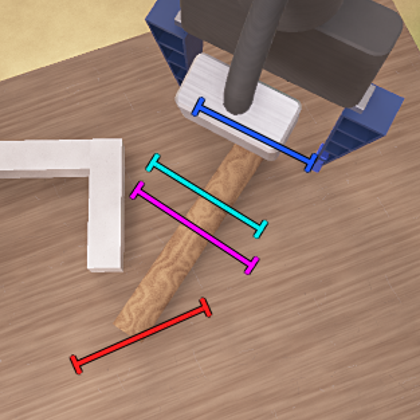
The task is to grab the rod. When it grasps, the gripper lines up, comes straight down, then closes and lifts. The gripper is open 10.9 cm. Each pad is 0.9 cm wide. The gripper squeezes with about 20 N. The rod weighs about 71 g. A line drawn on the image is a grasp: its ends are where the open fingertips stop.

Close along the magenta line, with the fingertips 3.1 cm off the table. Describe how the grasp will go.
The fingers miss it, and close on air.
